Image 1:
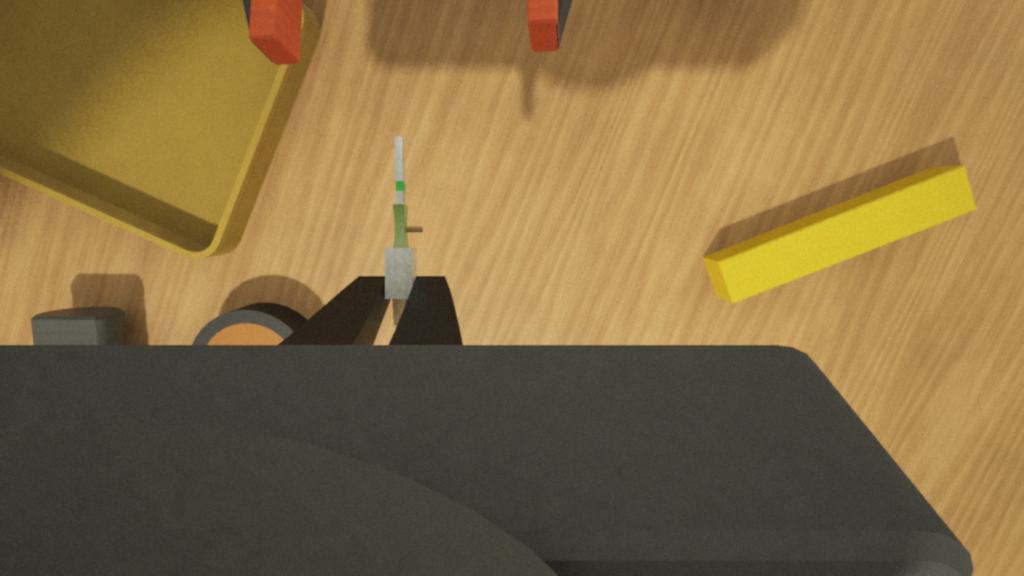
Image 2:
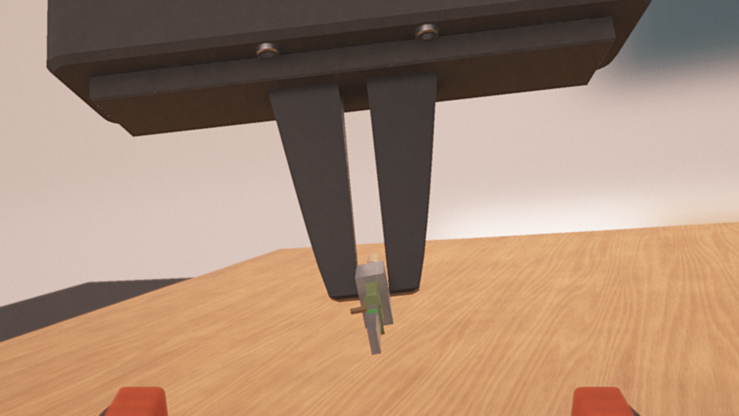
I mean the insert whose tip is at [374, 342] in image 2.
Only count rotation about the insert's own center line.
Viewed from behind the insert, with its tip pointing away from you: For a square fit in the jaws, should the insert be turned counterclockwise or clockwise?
Counterclockwise
